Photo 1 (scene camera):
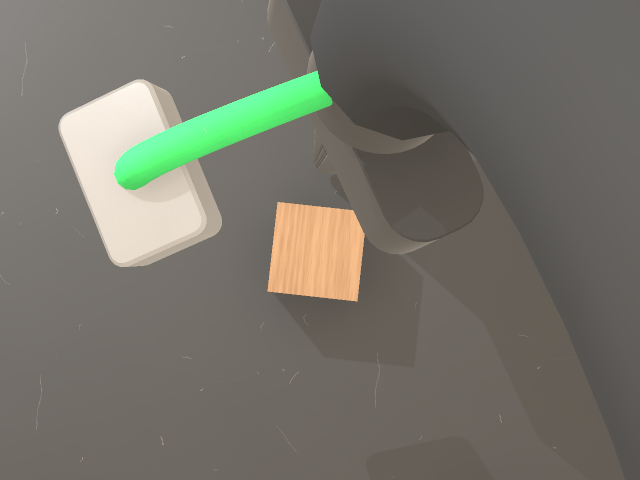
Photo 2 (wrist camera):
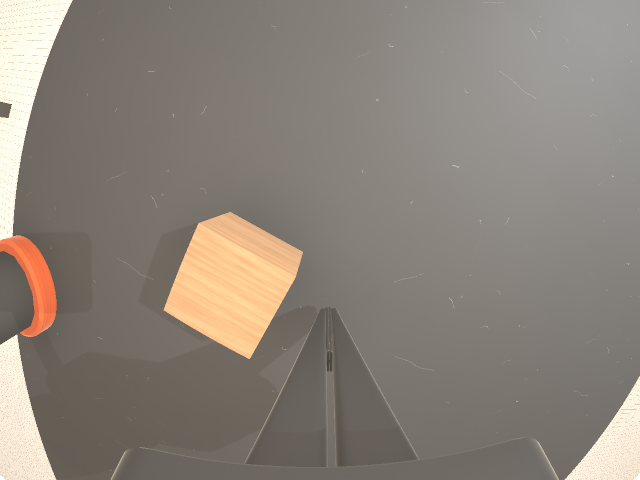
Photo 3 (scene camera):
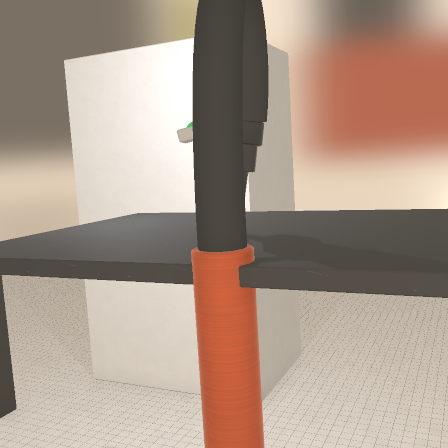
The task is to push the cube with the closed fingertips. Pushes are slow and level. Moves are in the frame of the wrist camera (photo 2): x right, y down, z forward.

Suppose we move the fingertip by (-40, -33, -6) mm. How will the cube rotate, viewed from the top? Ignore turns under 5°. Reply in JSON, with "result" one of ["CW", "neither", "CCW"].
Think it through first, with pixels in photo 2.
The push goes from (328, 316) to (257, 260).
In photo 2, it goes mostly left.
The center of mass is at (237, 279). Projected to the push's height, it's at (242, 273).
The push's line passes above the center of mass.
Pushing left, above the center of mass, turns it counterclockwise.
Answer: {"result": "CCW"}

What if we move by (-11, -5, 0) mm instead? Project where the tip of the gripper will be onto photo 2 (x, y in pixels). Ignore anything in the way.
(310, 309)
